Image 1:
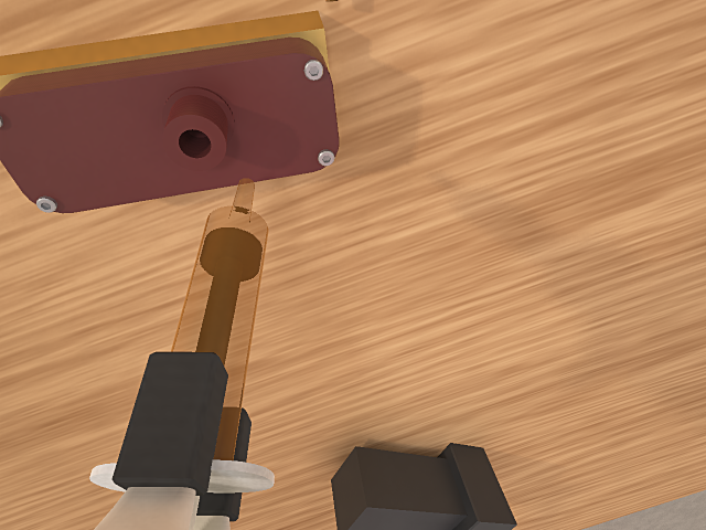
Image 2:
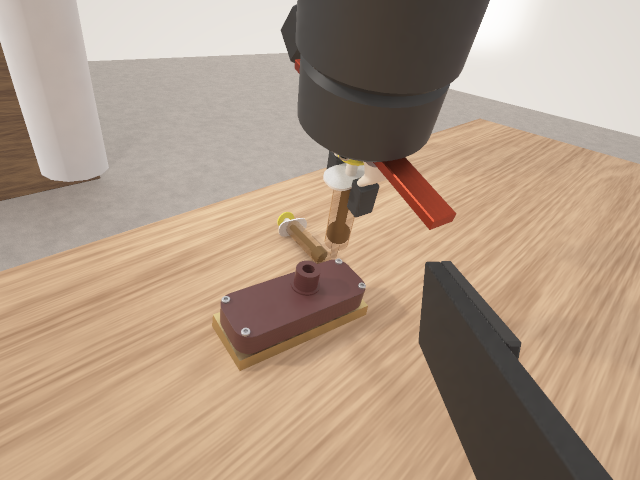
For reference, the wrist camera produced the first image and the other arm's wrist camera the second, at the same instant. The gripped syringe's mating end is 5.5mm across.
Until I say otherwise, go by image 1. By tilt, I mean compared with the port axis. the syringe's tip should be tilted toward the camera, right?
no
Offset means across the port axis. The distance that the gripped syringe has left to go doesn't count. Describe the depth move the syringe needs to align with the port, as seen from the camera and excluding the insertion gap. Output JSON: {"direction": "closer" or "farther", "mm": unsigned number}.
{"direction": "closer", "mm": 3}
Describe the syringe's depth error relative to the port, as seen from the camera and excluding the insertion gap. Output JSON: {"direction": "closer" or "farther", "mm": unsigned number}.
{"direction": "farther", "mm": 3}
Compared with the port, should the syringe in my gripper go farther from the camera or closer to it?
It should go closer to the camera.
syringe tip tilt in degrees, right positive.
7
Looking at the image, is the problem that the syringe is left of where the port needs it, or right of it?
It's right of it.
